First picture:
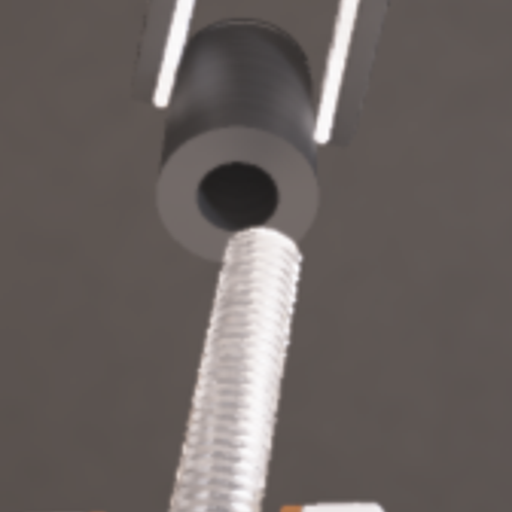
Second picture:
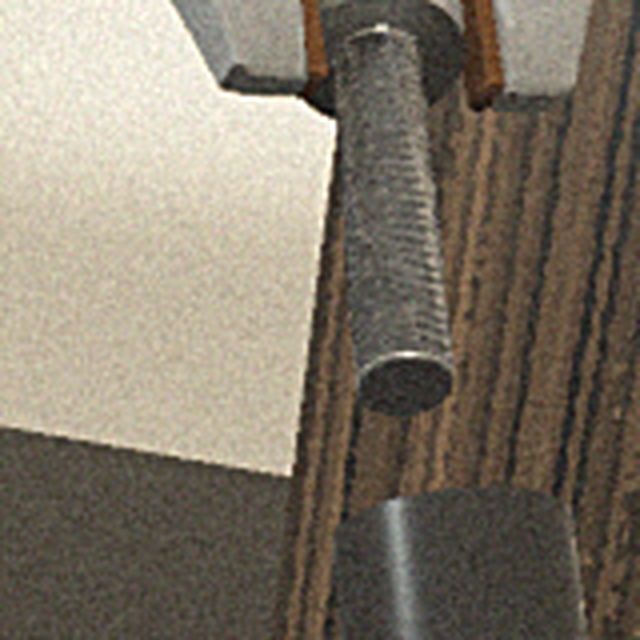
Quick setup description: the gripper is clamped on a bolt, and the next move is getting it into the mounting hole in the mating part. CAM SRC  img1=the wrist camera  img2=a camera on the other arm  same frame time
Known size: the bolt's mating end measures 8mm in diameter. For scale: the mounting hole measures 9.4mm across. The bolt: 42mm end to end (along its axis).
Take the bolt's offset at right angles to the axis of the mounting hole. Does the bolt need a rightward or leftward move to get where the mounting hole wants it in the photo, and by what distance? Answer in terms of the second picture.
Rightward, 2 mm
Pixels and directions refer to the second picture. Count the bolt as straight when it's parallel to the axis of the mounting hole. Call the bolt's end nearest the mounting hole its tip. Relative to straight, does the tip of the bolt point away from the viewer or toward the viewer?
toward
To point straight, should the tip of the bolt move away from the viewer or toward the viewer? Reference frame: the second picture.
away
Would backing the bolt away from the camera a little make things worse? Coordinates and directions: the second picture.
No
